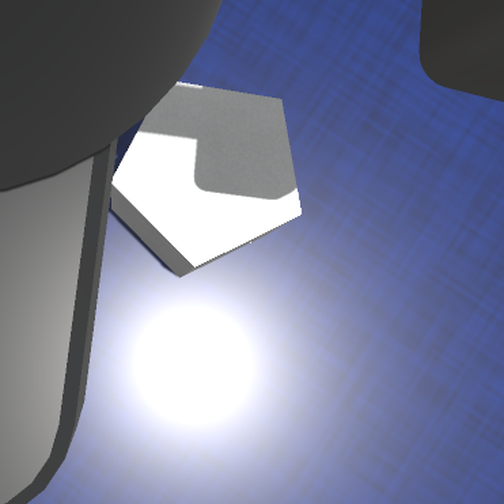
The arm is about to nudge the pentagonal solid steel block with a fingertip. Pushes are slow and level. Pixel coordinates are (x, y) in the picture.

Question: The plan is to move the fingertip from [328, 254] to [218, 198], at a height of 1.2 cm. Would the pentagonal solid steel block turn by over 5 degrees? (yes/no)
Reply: no
